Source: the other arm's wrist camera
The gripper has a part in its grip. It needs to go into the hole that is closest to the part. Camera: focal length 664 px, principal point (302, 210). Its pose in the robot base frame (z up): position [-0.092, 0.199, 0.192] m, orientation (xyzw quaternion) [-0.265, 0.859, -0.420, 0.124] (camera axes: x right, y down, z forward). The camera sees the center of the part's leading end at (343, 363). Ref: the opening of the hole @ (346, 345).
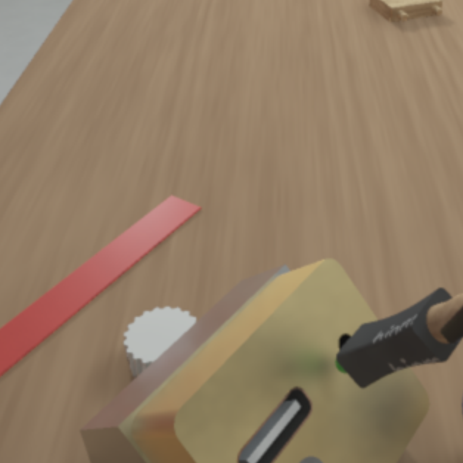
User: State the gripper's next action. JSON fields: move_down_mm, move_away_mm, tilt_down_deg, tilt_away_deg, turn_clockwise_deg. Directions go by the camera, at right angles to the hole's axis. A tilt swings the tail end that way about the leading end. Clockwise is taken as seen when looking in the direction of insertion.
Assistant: {"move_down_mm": -4.8, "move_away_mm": 5.9, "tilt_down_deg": 7, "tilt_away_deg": 9, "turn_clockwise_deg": 0}

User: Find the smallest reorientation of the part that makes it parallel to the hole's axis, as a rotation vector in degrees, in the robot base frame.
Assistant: [2, -10, 3]

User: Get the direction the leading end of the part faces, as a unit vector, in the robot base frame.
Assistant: [0.60, -0.06, -0.80]

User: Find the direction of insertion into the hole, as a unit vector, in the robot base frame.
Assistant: [0.73, 0.00, -0.68]

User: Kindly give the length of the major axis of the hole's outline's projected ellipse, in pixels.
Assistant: 24

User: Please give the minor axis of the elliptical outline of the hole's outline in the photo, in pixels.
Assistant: 17

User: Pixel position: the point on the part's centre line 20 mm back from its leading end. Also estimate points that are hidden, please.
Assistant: (384, 347)

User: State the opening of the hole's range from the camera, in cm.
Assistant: 19.8 cm

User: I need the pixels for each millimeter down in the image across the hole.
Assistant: 3.5

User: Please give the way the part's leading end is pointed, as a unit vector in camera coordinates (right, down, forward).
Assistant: [-0.47, 0.39, 0.79]

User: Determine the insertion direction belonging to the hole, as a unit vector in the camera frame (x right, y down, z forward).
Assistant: [-0.61, 0.28, 0.74]

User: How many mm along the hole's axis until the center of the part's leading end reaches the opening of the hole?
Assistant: 3.7 mm

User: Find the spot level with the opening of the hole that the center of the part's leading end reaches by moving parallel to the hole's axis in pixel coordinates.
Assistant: (335, 364)

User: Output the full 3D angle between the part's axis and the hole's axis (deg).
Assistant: 11.0
